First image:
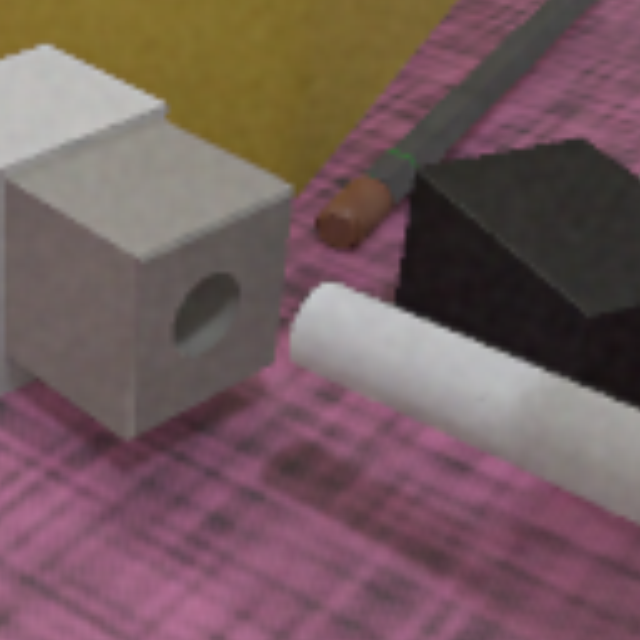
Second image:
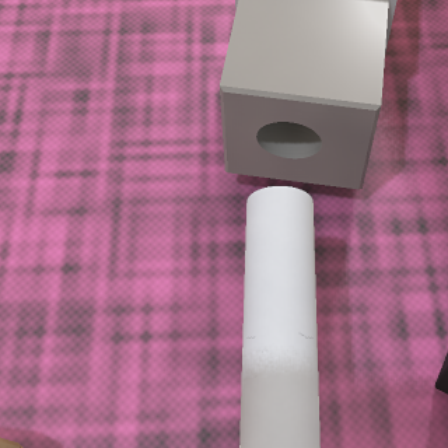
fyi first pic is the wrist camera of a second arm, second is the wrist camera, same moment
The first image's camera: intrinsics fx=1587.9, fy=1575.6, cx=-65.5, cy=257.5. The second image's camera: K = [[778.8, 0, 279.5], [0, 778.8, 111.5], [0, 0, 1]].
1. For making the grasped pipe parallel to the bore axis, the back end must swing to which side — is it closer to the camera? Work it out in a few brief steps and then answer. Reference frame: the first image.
If it were straight, the grasped pipe would be seen about 59° from end-on
It's seen about 64° from end-on
Its back end leans 64 - 59 = 5° farther from the camera, so its tip points closer to the camera
=> yes

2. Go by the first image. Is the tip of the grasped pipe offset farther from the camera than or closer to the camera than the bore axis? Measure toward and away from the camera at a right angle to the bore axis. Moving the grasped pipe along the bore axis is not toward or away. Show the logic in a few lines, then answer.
The first image: tip at (315, 323), bore at (206, 314)
The second image: tip at (279, 203), bore at (289, 140)
Let g be the gap along the axis, d the offset away from the first image's camera, and s the offset downward in the first image
s ≈ -5.5 mm
In the first image it looks 10.5 mm out along the axis: 0.83 g + 0.56 d + 0.01 s = 10.5
In the second image it looks 0.0 mm across the axis (right is positive): 0.78 d - 0.63 s = 0.0
Solving: g = 15.7 mm, d = -4.4 mm
=> closer

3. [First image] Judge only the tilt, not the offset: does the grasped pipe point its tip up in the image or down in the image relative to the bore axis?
down

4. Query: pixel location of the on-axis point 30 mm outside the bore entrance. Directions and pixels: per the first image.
(409, 438)

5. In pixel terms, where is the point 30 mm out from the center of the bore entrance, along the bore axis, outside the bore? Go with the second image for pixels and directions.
(263, 310)

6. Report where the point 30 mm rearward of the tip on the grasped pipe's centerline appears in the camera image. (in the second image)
(279, 409)

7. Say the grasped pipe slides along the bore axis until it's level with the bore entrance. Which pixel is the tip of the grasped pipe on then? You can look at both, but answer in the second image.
(292, 117)

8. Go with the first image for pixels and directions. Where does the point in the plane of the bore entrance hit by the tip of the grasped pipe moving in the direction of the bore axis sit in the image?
(213, 264)

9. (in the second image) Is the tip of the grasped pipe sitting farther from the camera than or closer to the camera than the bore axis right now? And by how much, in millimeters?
closer, 7.0 mm

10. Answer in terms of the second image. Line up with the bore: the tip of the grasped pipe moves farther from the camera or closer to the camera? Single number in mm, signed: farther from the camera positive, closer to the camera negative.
7.0
